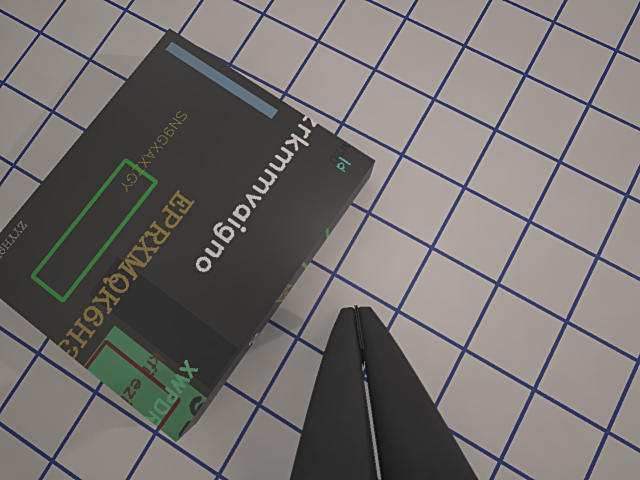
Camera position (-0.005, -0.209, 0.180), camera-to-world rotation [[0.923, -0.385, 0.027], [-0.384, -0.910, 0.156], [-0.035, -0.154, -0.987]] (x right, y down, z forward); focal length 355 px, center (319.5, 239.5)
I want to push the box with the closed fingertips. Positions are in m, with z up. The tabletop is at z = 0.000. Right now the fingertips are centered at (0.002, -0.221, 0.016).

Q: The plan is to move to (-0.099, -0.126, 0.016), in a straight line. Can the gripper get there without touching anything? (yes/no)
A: no

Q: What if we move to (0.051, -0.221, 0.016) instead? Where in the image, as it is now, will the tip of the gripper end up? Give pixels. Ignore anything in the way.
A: (456, 271)

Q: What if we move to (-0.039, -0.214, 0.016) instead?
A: (266, 335)

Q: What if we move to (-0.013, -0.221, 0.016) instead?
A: (324, 327)
